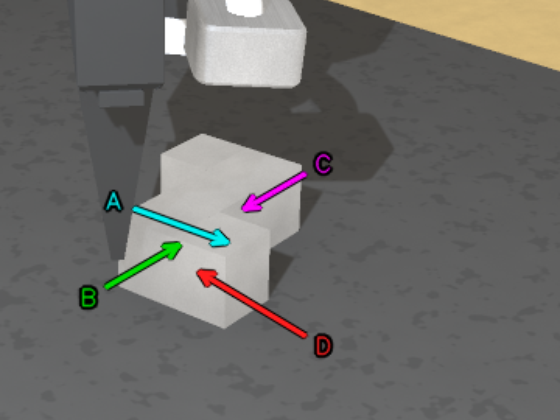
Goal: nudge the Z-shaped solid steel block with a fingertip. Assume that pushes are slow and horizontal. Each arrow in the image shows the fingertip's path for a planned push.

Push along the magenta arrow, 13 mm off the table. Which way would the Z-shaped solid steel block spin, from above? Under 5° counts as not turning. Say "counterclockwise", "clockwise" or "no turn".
no turn
